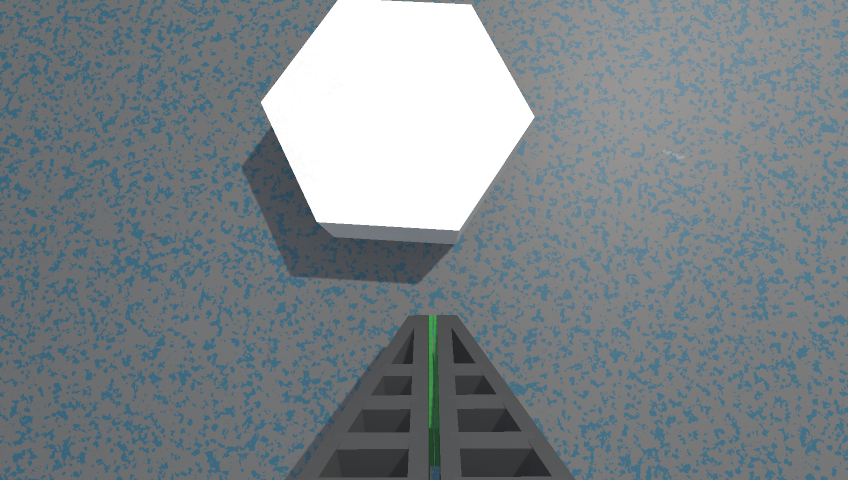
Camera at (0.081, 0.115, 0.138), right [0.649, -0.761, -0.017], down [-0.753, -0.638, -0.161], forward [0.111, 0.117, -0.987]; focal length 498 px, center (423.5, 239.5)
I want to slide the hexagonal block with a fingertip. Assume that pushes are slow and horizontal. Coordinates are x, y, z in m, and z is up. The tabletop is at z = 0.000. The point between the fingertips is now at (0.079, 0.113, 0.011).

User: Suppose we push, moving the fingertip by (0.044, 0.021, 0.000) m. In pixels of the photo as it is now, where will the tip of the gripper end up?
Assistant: (480, 152)

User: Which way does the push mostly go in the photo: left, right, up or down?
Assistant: up

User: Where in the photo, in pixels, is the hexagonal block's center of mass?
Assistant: (399, 126)

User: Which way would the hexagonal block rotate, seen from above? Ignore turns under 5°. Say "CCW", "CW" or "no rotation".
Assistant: CCW
